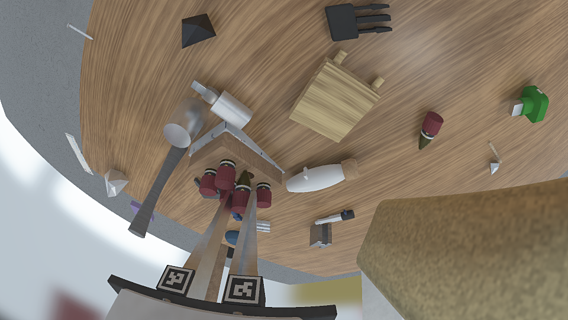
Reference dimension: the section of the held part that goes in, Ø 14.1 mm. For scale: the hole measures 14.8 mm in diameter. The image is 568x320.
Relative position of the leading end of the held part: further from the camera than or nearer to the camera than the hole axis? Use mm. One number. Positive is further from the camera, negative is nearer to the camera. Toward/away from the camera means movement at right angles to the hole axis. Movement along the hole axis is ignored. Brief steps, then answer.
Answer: Tip at [245, 170], hole at [247, 175]
Gap along the axis ≈ 1.9 mm
Pushed straight in, it lands at [245, 168]
Its miss has a component of 6.6 px nearer to the camera
Scale that way ≈ 0.55 px/mm
Offset = 6.6 / 0.55 = 12.0 mm
Answer: -12.0

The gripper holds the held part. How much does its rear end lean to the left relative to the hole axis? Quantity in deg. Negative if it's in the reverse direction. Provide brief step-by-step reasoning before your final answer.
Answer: Tip at [245, 170]
30 mm back along its center line: [242, 199]
If it were straight, that would be at [242, 199]
The difference has a component of 0.0 px to the left
At about 1.15 px/mm, that's 0.0 / 1.15 = 0.0 mm
Its rear end leans asin(0.0 / 30) = 0° that way
Answer: 0
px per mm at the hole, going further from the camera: 0.5
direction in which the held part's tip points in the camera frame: [0.00, -0.81, 0.59]
